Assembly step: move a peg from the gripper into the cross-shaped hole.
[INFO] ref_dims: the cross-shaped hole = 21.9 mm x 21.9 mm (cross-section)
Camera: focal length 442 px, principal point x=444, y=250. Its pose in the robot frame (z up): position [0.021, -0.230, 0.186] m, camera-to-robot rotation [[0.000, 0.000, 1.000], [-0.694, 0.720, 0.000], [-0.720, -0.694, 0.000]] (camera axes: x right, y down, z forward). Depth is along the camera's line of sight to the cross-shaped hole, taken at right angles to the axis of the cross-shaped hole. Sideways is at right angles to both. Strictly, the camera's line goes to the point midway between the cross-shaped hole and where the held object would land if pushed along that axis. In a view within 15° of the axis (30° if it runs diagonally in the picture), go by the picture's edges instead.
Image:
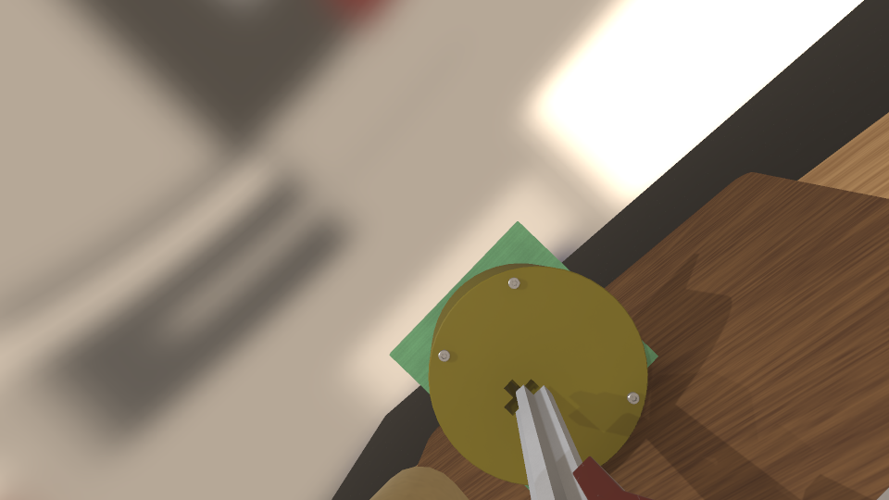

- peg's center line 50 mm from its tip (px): x=546, y=444
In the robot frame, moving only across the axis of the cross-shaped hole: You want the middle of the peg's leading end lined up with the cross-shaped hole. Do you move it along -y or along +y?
+y
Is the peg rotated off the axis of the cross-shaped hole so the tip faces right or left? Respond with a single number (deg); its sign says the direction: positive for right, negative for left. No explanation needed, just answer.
5
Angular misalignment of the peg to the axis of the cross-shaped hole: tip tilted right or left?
right
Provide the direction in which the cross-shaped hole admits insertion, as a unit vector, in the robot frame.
[1.00, 0.00, 0.00]
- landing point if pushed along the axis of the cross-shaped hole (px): x=529, y=394
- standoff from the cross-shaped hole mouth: 11.5 mm
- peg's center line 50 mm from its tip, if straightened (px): x=557, y=443
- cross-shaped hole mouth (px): x=522, y=397
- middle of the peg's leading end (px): x=533, y=401
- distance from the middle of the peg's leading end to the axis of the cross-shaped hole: 4.2 mm
